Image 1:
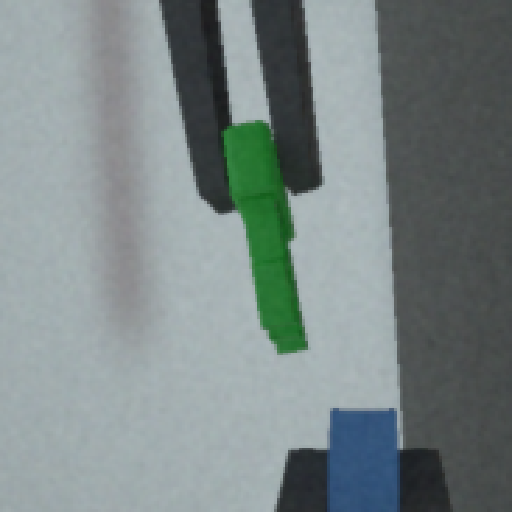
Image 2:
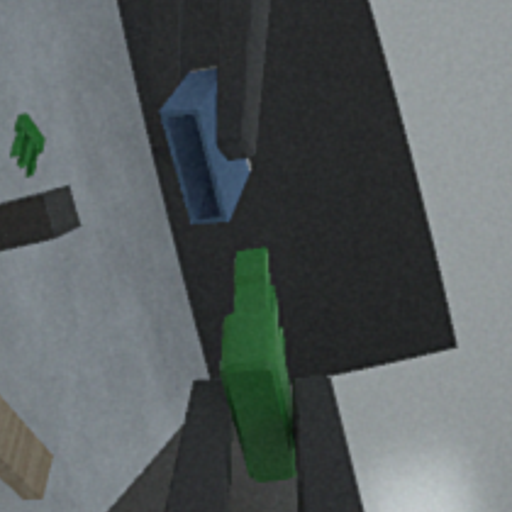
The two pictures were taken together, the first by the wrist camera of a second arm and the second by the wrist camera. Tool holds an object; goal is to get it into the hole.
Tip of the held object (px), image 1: [286, 339]
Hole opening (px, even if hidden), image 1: [363, 423]
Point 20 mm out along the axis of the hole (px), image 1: [363, 304]
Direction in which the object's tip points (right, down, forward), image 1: [0.20, 0.88, -0.43]
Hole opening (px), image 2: [194, 169]
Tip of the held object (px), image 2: [260, 295]
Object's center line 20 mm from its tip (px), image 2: [261, 355]
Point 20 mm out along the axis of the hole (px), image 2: [169, 214]
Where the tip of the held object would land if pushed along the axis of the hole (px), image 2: [275, 246]
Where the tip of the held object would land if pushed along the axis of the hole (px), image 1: [283, 438]

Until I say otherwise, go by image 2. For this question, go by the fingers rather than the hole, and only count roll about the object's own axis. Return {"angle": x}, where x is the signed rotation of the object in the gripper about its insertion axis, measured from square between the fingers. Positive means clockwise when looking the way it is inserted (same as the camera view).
{"angle": -8.8}

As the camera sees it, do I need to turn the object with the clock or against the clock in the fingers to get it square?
with

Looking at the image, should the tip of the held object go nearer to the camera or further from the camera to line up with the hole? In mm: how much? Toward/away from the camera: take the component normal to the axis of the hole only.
11.3 mm nearer

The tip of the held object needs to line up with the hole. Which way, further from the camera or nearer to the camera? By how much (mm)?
11.3 mm nearer

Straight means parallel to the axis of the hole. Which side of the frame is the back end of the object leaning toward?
Right

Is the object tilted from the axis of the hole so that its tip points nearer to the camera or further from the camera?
Further

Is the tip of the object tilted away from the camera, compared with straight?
Yes

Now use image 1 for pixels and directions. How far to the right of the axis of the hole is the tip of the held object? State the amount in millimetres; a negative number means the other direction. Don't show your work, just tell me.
-13.7

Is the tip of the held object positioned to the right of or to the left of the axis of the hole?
Left
